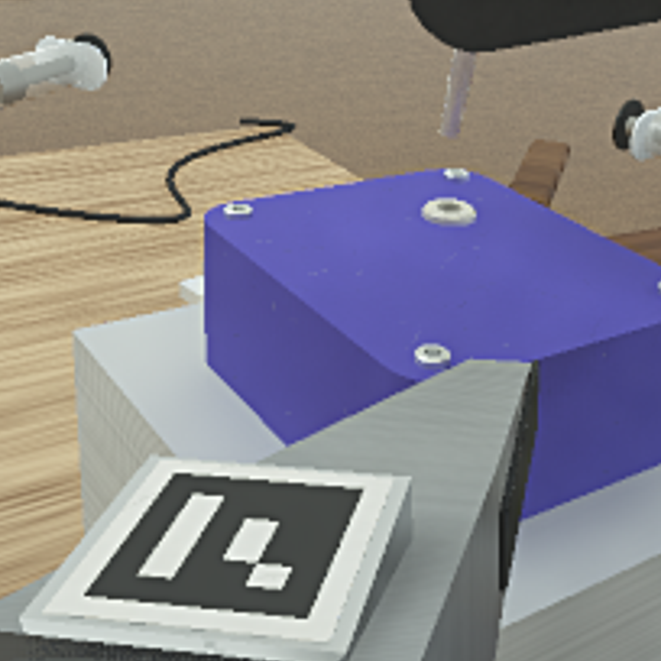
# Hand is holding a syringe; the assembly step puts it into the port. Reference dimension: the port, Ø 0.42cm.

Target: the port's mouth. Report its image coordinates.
[449, 207]

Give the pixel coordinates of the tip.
[449, 133]

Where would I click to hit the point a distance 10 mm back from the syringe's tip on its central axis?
[462, 70]

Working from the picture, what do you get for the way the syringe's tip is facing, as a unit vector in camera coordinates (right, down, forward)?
[-0.19, 0.88, 0.44]

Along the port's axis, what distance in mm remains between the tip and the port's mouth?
12 mm

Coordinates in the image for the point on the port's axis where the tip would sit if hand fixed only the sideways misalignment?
[455, 133]

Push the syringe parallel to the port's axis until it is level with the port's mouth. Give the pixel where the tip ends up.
[443, 208]

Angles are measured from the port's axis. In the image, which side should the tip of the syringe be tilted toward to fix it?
Right

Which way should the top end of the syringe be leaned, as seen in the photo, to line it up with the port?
Left

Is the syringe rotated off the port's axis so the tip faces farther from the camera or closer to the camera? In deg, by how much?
Unclear from this view: probably between 5.0° closer and 24.0° farther. A closer look or another angle would help.
